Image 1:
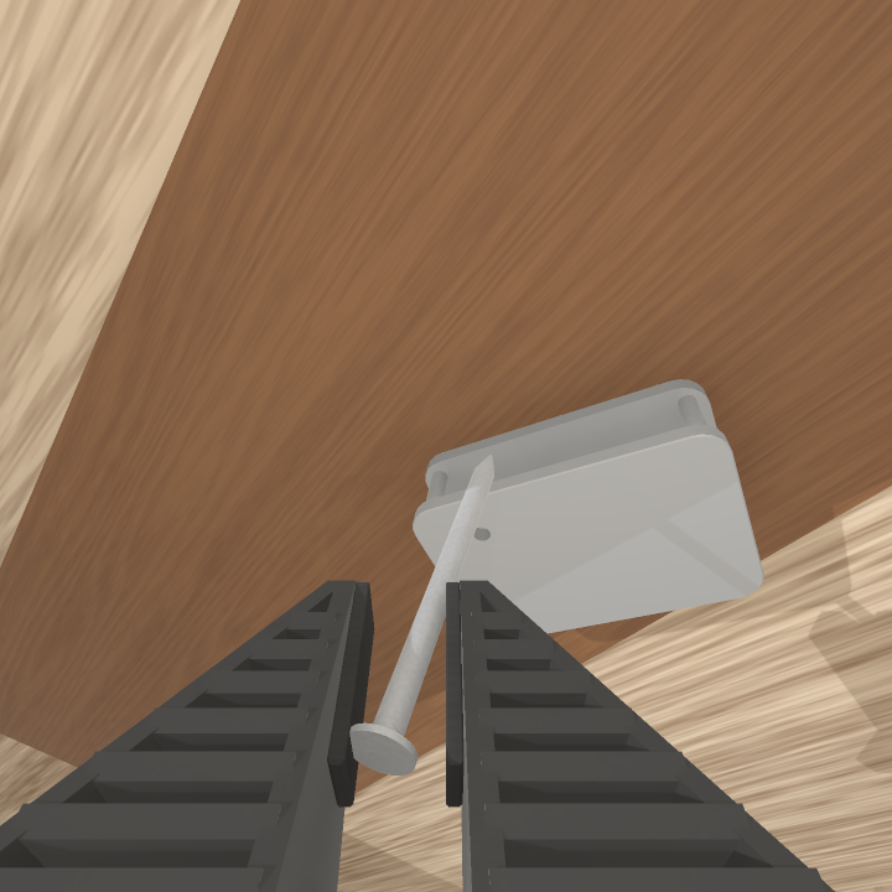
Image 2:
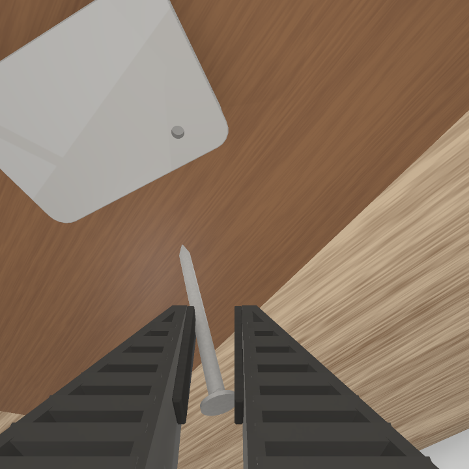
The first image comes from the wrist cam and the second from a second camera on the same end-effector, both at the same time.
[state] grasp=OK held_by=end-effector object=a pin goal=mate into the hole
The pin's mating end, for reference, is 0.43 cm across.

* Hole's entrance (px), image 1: [481, 534]
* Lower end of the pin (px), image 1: [490, 455]
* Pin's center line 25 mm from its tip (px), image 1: [462, 532]
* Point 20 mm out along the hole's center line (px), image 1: [475, 588]
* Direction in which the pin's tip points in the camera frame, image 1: [0.27, -0.54, 0.79]
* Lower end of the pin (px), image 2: [182, 245]
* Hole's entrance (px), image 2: [177, 132]
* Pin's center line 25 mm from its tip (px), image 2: [192, 287]
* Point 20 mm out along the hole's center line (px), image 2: [176, 150]
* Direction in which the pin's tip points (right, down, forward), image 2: [-0.27, -0.56, 0.78]
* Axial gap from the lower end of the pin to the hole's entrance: 18.9 mm
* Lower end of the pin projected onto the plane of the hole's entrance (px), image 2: [182, 220]
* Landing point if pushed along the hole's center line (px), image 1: [496, 410]
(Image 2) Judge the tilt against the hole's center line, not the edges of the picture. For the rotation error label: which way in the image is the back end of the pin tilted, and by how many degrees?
Right, 8°
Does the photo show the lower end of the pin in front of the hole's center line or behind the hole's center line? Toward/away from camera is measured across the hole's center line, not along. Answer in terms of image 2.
Behind
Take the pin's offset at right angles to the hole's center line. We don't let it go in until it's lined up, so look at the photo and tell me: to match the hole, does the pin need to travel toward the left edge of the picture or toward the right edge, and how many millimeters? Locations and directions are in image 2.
Toward the left edge, 2.8 mm
